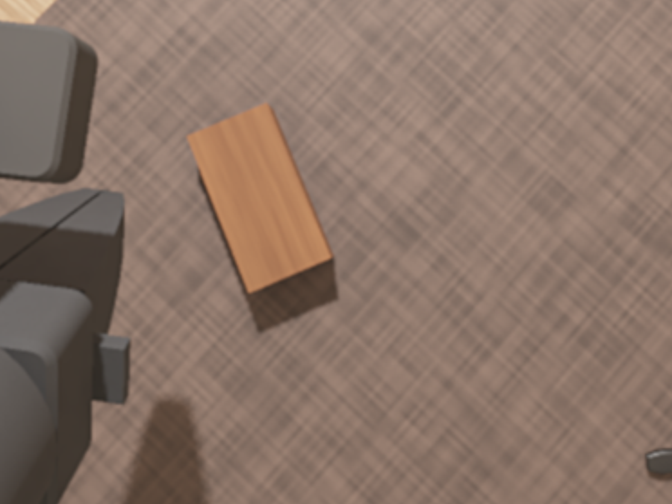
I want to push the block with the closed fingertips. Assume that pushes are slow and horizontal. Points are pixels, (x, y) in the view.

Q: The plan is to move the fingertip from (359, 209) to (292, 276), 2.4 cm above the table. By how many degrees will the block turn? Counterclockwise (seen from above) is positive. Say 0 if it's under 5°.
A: -32
